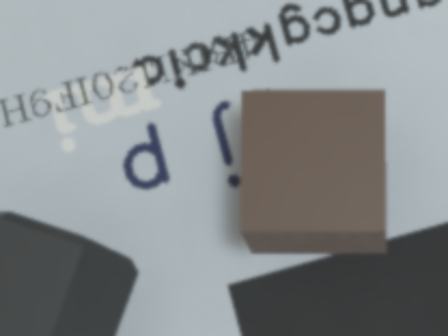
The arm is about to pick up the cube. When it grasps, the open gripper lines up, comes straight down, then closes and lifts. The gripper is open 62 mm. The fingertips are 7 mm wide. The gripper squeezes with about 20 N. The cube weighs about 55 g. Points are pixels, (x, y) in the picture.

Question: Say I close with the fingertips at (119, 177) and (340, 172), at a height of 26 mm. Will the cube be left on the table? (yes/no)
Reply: yes
